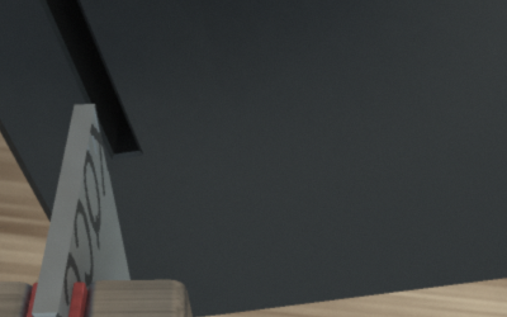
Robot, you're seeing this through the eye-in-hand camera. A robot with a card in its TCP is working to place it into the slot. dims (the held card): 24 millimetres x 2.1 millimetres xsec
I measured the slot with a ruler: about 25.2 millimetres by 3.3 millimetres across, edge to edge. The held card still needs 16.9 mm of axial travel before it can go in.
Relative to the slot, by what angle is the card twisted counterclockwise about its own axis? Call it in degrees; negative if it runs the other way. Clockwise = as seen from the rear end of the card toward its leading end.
-9

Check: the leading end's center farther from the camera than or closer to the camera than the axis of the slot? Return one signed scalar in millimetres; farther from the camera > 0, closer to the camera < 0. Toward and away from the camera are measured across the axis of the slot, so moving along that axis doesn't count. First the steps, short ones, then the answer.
Leading end at (105, 200), slot at (91, 73)
Gap along the axis ≈ 16.9 mm
Pushed straight in, it lands at (119, 100)
Its miss has a component of 20.2 px farther from the camera
Scale that way ≈ 6.73 px/mm
Offset = 20.2 / 6.73 = 3.0 mm
So: 3.0

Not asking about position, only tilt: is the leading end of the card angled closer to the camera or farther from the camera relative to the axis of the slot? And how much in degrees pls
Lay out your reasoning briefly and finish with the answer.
Leading end at (105, 200)
10 mm back along its center line: (96, 257)
If it were straight, that would be at (95, 267)
The difference has a component of 9.3 px closer to the camera
At about 6.41 px/mm, that's 9.3 / 6.41 = 1.5 mm
Its rear end leans asin(1.5 / 10) = 9° that way, so its leading end points farther from the camera
So: Farther, 9°

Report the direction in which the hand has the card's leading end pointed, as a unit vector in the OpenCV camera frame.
[-0.07, -0.72, 0.69]

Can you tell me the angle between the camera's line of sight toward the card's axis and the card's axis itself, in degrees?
37°
